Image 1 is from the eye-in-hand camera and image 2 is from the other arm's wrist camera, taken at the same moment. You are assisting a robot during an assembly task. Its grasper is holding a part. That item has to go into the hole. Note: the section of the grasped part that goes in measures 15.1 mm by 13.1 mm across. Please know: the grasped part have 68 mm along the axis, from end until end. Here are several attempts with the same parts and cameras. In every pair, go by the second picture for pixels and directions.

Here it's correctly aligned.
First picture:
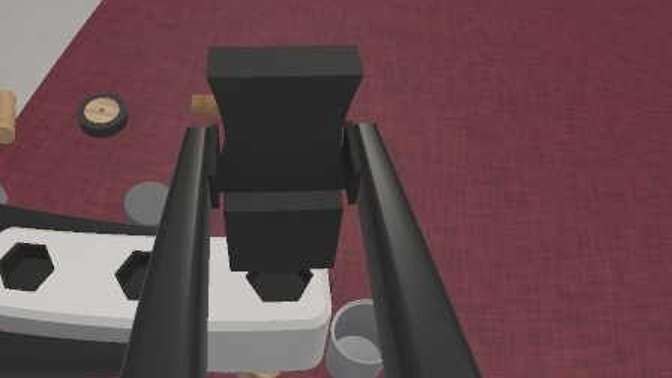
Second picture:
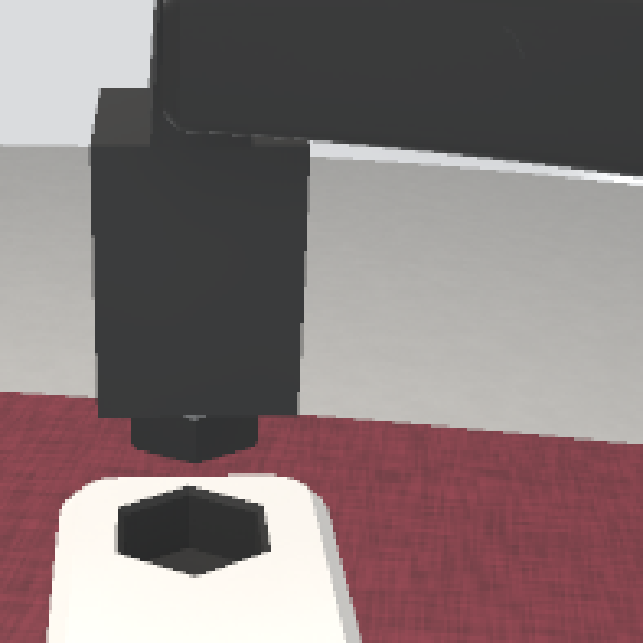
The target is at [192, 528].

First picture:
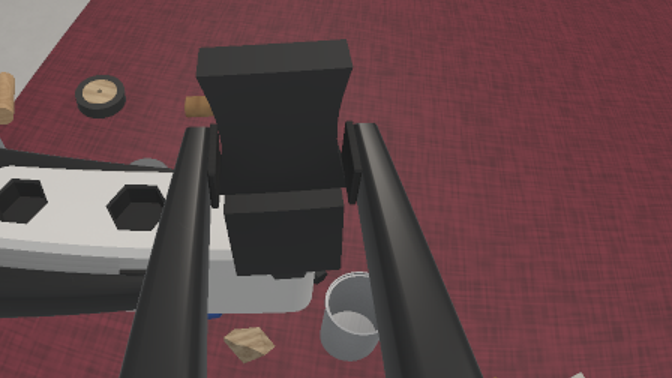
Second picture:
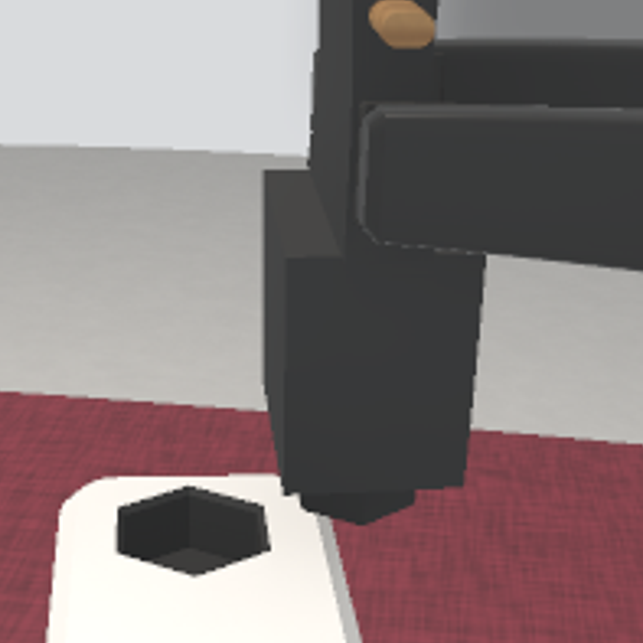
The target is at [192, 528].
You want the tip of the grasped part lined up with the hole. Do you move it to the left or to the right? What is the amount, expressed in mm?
18 mm left
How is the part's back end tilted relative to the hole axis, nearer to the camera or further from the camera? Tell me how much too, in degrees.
3.6 degrees nearer
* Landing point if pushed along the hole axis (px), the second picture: [352, 503]
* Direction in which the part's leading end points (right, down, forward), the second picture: [0.02, 0.83, 0.55]
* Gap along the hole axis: 2 mm

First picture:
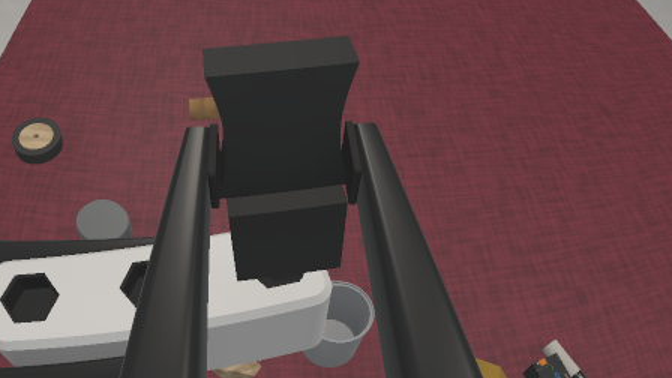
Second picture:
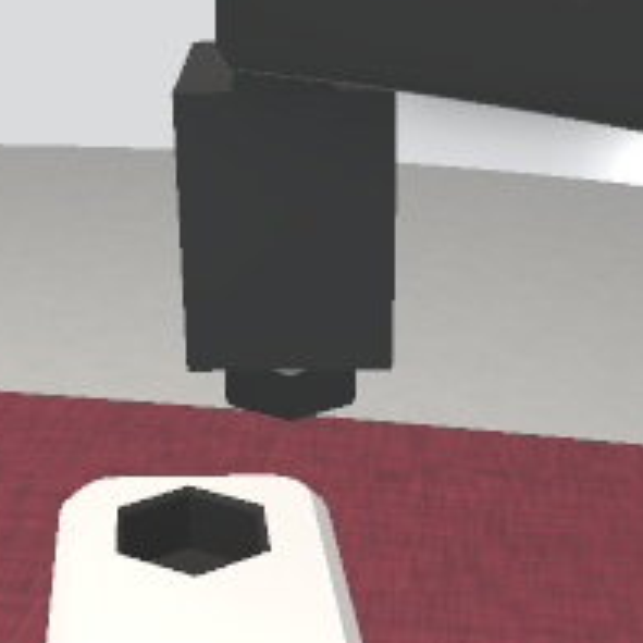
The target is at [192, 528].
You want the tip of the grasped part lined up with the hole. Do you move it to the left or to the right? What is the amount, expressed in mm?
10 mm left
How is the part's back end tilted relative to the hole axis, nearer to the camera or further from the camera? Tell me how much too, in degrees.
1.0 degrees nearer
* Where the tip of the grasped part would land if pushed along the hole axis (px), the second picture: [283, 531]
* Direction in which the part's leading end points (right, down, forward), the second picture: [0.04, 0.86, 0.51]
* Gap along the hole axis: 17 mm

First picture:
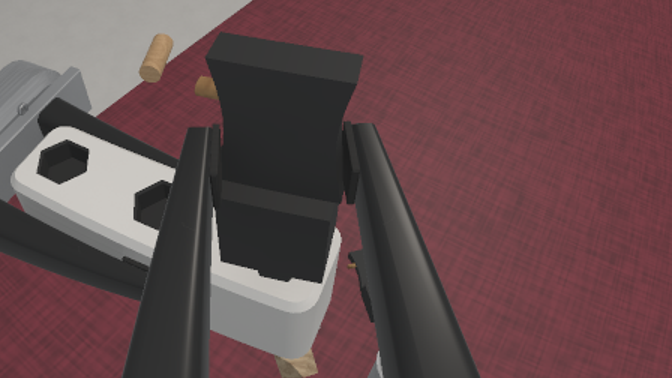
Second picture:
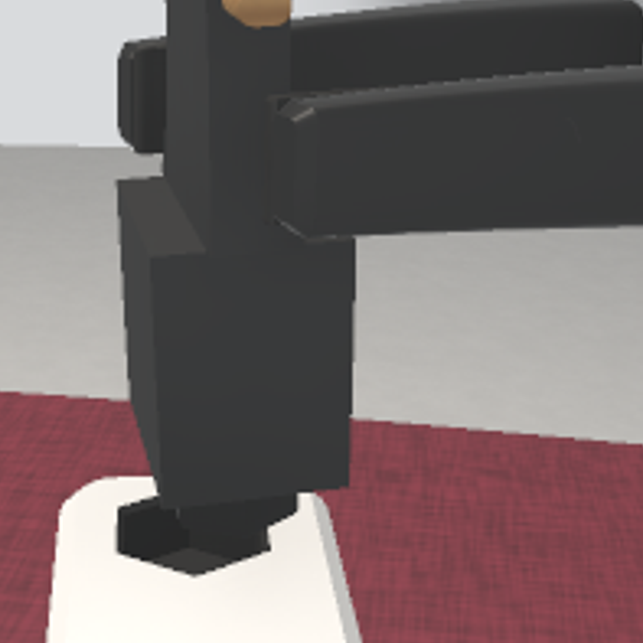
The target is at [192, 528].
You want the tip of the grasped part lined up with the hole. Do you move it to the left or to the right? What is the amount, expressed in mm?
4 mm left
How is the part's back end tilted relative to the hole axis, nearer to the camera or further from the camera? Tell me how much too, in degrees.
0.9 degrees nearer
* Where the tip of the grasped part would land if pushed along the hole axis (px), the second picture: [232, 522]
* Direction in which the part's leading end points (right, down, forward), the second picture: [0.03, 0.86, 0.52]
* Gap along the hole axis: 2 mm

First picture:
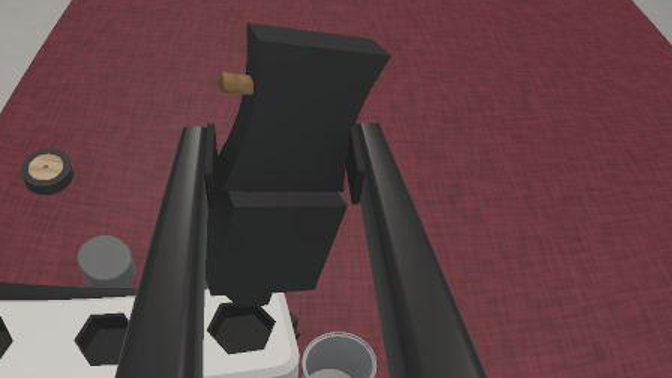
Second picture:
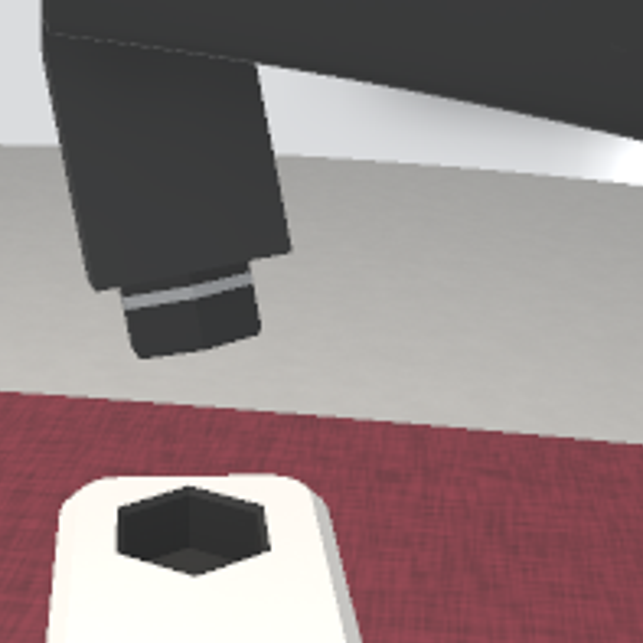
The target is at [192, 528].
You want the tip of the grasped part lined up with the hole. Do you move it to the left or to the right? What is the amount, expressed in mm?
0 mm
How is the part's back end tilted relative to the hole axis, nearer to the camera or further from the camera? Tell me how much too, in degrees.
16.2 degrees further
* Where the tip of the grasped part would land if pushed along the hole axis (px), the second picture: [194, 518]
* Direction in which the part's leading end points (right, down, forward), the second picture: [0.19, 0.95, 0.24]
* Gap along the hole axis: 21 mm
